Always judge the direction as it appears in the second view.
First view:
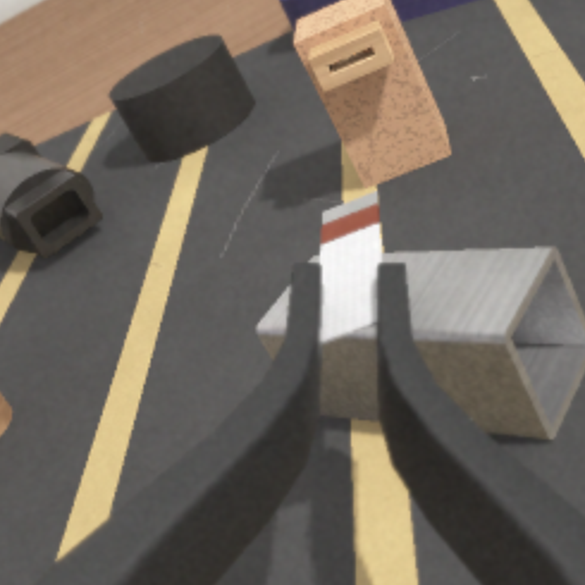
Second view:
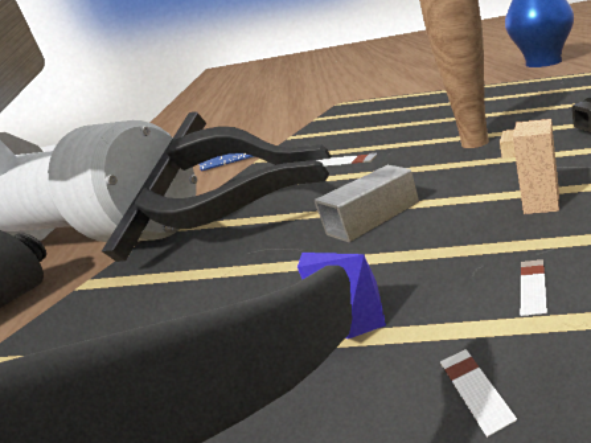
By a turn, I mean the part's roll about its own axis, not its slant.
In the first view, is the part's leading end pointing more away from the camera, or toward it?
Away
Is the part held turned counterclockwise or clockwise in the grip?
Clockwise
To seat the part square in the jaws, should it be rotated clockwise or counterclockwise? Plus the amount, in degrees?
Counterclockwise, 24.1°
